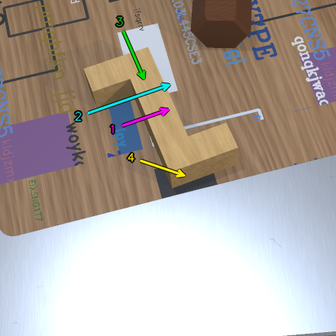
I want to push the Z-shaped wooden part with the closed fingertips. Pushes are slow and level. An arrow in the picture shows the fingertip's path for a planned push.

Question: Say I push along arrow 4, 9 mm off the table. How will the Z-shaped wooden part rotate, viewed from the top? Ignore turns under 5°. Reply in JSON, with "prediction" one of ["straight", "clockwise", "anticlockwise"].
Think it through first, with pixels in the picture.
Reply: The push goes from (140, 160) to (183, 175).
In the picture, it goes mostly right.
The center of mass is at (159, 115). Projected to the push's height, it's at (160, 119).
The push's line passes below the center of mass.
Pushing right, below the center of mass, turns it counterclockwise.
Answer: {"prediction": "anticlockwise"}
